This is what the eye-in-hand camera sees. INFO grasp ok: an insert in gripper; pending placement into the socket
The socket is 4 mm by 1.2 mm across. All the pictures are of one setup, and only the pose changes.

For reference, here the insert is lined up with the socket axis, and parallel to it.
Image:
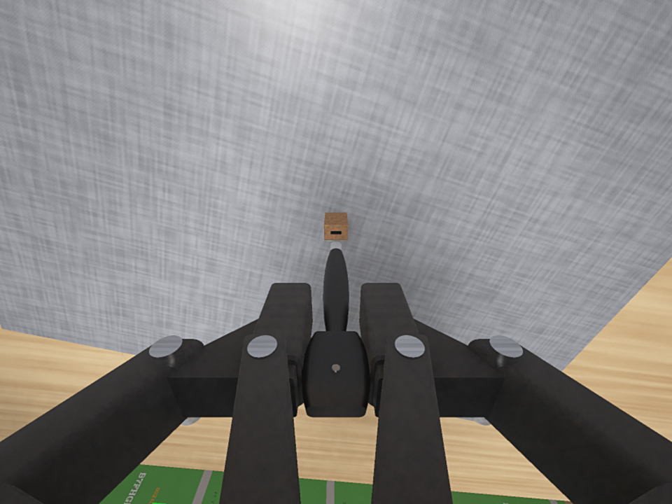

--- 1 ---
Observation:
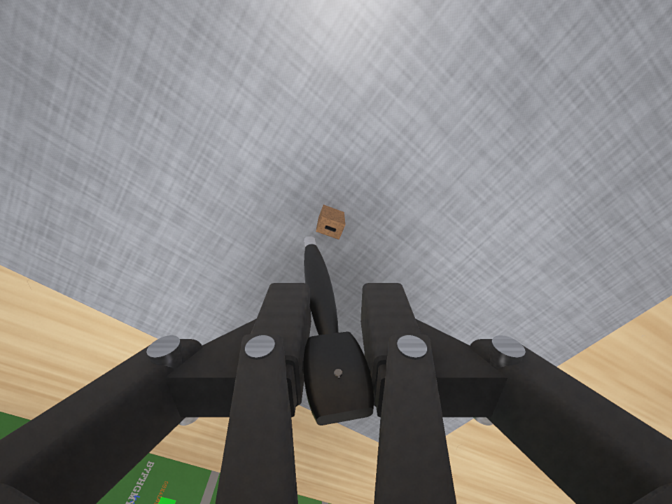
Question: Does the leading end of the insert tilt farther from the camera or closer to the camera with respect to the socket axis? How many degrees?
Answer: Closer, 2 deg
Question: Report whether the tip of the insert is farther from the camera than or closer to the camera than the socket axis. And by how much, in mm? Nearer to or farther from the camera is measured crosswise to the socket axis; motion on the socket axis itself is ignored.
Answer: Farther, 2.0 mm
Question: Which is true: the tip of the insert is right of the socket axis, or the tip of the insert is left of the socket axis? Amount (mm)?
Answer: Left, 7.1 mm
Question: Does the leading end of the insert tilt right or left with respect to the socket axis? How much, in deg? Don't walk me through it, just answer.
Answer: Left, 11 deg
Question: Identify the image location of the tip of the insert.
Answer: (308, 237)
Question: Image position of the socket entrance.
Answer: (330, 228)

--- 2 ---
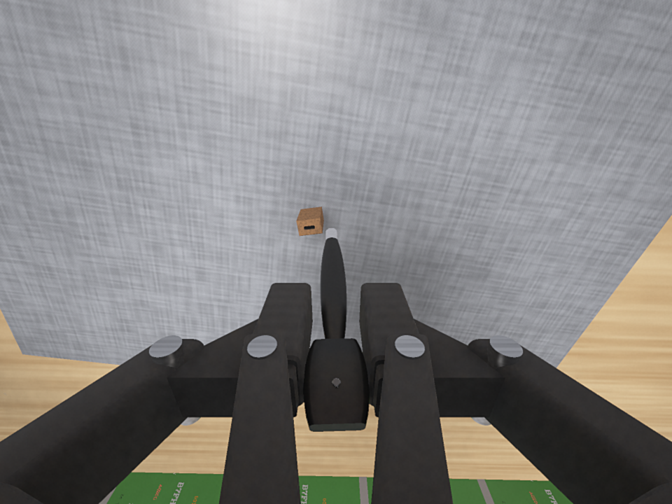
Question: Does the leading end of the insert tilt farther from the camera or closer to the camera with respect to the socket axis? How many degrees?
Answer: Closer, 9 deg
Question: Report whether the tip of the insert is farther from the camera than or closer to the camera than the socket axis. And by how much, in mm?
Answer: Closer, 5.1 mm
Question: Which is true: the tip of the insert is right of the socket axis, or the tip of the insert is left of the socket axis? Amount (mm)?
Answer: Right, 7.9 mm
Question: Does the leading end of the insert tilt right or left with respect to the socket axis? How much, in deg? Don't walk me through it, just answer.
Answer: Left, 3 deg
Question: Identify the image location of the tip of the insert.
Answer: (331, 228)
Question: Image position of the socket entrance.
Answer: (309, 227)

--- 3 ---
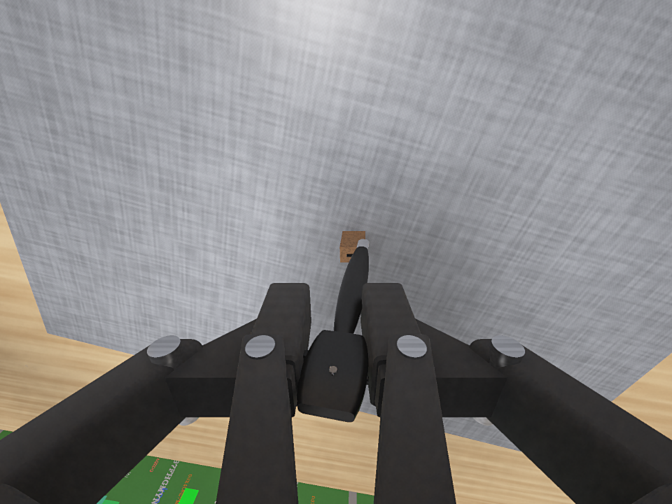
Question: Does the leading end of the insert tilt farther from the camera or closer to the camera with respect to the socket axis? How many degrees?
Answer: Closer, 1 deg
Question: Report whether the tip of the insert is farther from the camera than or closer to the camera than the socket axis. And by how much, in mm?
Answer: Closer, 6.5 mm
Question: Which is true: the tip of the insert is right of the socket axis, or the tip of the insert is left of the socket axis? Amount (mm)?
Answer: Right, 3.9 mm
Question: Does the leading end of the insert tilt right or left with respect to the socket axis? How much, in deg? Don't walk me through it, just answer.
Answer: Right, 5 deg
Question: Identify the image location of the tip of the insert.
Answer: (364, 239)
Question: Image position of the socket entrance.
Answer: (352, 255)
